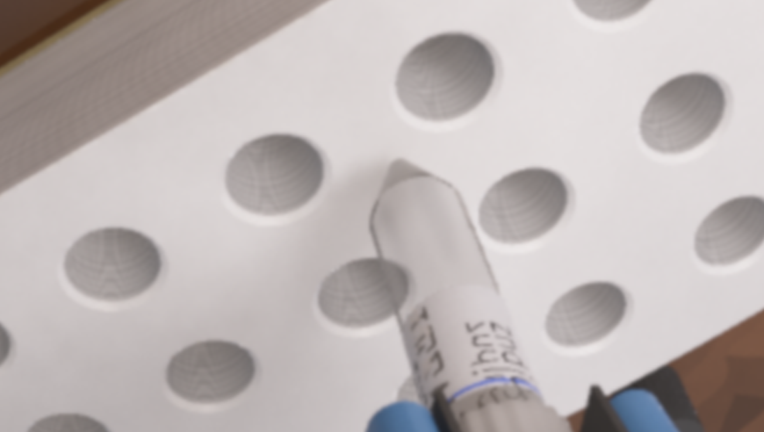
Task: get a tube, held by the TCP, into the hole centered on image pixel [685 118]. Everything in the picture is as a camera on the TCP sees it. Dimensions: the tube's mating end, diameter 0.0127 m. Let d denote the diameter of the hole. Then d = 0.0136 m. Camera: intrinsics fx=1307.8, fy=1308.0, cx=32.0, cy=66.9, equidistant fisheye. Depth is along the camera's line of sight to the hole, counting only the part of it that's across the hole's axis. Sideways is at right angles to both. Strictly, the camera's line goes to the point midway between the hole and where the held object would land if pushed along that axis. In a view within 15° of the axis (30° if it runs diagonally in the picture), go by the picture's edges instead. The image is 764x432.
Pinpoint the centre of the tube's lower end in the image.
[399, 168]
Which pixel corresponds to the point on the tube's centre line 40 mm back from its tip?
[470, 369]
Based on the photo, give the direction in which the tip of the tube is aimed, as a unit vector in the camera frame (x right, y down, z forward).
[0.03, -0.49, 0.87]
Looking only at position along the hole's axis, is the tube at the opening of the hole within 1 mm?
Yes
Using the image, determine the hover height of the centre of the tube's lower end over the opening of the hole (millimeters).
0.2 mm
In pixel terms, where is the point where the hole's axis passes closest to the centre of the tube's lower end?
[685, 119]
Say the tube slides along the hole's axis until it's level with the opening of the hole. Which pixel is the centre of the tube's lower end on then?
[399, 167]
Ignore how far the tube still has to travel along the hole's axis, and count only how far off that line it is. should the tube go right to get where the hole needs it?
yes
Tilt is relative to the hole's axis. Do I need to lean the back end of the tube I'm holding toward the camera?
No.
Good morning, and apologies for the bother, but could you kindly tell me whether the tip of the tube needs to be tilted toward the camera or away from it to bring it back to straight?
Toward
